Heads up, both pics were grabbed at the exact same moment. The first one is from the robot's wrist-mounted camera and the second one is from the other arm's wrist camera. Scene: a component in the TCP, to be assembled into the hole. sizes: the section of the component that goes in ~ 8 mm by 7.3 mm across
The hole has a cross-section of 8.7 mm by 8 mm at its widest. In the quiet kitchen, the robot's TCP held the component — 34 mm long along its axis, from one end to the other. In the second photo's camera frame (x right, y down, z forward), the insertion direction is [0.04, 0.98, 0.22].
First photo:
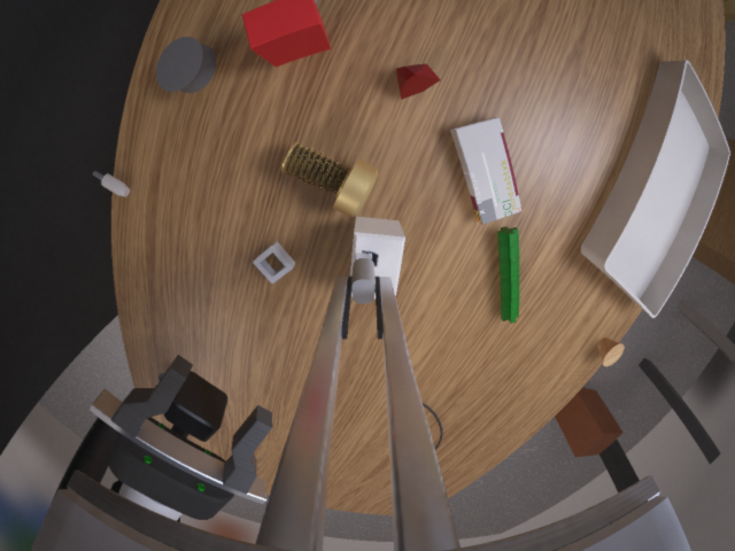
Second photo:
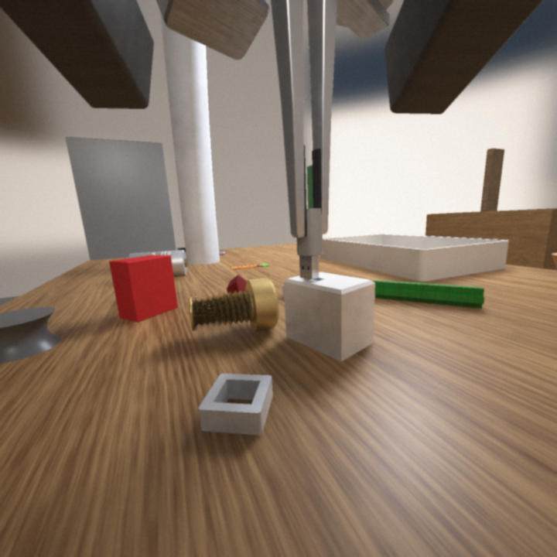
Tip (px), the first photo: [363, 260]
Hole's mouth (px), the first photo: [369, 259]
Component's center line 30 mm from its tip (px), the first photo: [363, 287]
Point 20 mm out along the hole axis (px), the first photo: [369, 276]
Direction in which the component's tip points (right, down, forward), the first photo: [-0.01, -0.43, 0.90]
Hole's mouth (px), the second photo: [314, 279]
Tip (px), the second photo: [310, 277]
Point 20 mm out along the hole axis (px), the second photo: [313, 240]
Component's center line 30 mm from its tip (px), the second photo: [308, 218]
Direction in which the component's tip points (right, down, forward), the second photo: [0.05, 0.98, 0.21]
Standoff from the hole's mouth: 1 mm
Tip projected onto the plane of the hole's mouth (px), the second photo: [310, 280]
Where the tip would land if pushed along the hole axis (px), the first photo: [363, 259]
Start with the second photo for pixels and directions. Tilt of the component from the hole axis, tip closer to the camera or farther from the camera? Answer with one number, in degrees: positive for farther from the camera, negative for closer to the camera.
-1
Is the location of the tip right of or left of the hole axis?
Left
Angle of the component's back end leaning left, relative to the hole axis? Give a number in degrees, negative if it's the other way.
0
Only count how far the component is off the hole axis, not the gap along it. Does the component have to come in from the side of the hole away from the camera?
No
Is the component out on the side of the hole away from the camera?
No
